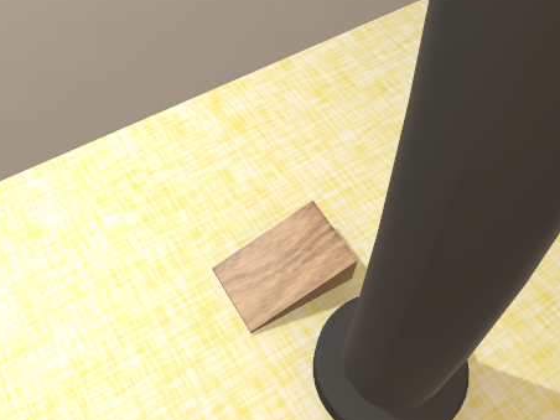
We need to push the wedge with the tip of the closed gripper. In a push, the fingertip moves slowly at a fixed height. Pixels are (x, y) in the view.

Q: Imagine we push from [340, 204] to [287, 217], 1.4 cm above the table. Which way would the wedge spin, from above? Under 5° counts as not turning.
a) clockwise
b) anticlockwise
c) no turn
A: b
